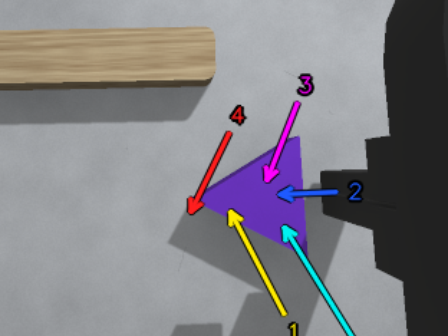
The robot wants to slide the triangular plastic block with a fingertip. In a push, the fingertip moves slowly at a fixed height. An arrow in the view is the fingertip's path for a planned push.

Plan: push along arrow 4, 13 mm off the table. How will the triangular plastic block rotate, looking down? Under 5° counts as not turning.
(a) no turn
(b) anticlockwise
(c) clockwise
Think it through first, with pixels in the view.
The push goes from (229, 133) to (190, 211).
In the view, it goes mostly down.
The center of mass is at (262, 196).
The push's line passes left of the center of mass.
Pushing down, left of the center of mass, turns it counterclockwise.
Answer: b
